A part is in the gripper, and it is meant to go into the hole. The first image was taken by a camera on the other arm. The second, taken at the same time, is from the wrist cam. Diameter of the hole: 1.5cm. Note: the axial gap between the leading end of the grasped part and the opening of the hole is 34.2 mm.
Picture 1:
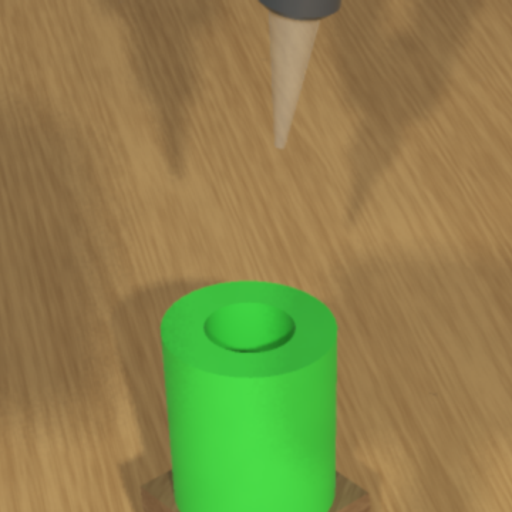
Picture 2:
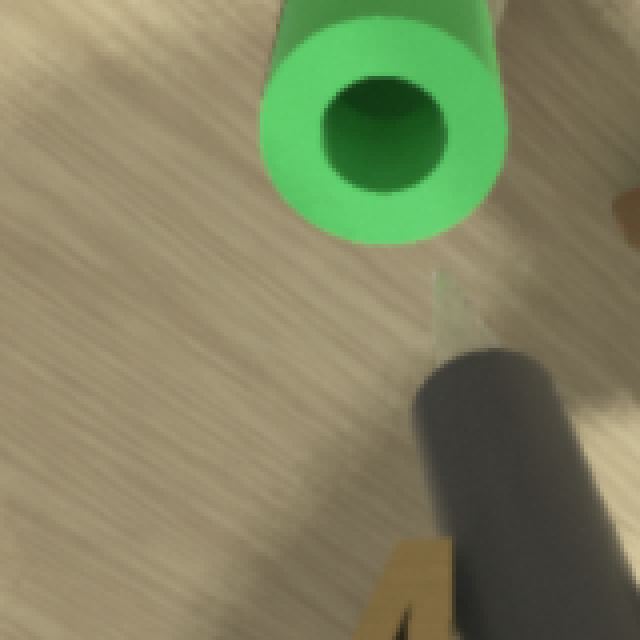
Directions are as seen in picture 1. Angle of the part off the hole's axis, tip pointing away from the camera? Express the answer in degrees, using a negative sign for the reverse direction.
4

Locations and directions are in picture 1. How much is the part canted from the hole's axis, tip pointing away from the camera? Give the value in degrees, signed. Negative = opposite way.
4

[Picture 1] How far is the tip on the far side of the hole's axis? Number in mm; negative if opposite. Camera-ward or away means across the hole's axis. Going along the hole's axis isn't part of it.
-2.5

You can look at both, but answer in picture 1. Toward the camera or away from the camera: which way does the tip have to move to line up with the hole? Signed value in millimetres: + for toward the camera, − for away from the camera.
-2.5

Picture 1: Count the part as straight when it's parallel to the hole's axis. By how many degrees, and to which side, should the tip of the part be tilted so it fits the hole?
6° to the right
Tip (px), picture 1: (279, 146)
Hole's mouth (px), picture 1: (249, 327)
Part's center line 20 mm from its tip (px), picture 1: (293, 21)
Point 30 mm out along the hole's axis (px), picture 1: (244, 162)
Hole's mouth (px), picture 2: (383, 135)
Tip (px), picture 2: (440, 272)
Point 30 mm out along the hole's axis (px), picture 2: (380, 259)
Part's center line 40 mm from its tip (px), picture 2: (528, 546)
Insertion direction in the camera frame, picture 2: [-0.04, -0.48, 0.88]
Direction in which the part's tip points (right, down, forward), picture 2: [-0.16, -0.47, 0.87]
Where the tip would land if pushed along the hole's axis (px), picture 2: (433, 129)
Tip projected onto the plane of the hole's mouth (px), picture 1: (282, 335)
